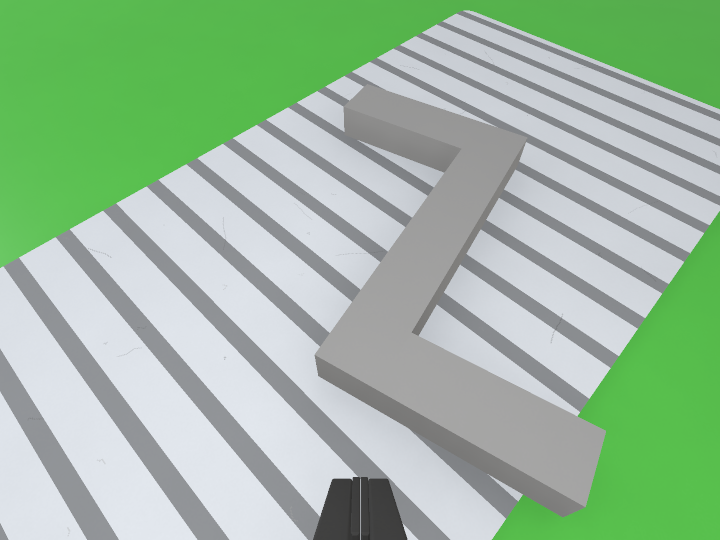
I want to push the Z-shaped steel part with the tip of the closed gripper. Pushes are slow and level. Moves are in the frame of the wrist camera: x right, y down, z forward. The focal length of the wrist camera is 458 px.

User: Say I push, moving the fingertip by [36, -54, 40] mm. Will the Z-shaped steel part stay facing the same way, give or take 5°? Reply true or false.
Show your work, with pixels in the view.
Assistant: The push goes from [360, 493] to [455, 300].
In the view, it goes mostly up.
The center of mass is at [437, 240]. Projected to the push's height, it's at [438, 234].
The push's line passes right of the center of mass.
Pushing up, right of the center of mass, turns it counterclockwise.
Answer: false
